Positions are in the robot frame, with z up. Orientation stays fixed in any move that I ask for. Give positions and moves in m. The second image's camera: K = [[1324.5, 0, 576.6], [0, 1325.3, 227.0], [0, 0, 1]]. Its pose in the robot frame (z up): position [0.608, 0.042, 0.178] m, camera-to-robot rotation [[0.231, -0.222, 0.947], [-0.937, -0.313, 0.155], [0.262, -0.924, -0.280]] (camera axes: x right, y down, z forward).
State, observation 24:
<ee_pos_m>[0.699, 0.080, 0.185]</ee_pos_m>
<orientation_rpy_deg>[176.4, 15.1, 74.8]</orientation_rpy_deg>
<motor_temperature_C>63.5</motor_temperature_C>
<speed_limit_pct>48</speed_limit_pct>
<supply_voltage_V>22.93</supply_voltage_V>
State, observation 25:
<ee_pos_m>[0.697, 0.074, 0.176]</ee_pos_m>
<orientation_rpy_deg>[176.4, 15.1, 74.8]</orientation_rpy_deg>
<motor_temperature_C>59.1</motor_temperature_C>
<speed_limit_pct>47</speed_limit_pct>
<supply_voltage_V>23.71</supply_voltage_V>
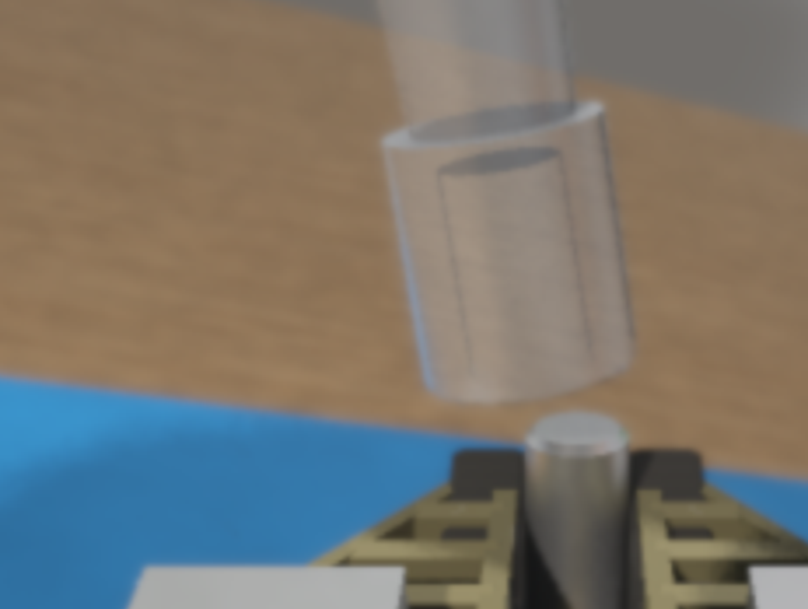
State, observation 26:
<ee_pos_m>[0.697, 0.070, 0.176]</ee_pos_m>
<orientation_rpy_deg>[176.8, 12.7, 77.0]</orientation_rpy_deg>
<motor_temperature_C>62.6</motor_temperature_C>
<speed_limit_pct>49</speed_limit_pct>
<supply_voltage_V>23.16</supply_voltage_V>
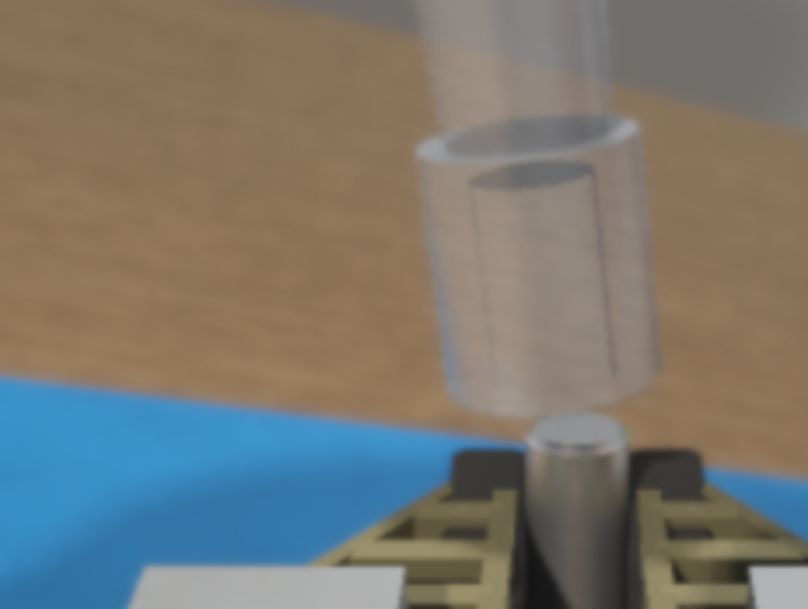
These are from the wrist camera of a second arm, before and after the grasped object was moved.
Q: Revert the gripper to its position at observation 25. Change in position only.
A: [0.000, 0.004, 0.000]
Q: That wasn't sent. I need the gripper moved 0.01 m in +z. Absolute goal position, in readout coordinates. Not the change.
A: [0.697, 0.070, 0.186]
